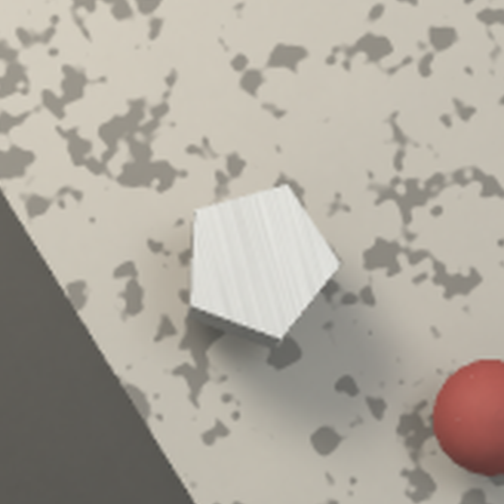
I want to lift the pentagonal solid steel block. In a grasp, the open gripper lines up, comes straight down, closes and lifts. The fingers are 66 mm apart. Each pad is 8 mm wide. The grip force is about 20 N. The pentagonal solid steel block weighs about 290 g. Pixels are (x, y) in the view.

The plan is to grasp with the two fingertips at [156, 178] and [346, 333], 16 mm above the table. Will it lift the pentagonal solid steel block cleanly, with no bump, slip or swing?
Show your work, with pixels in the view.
Way in: clear.
The fingers overlap it by 17 mm from their tips.
Width at the pads: 38 mm
Once gripped, the pads press on it head-on.
Weight: about 290 g
Center of mass: [255, 267], 2 mm horizontally from the middle of where it's gripped
The pads can hold that.
Answer: Yes
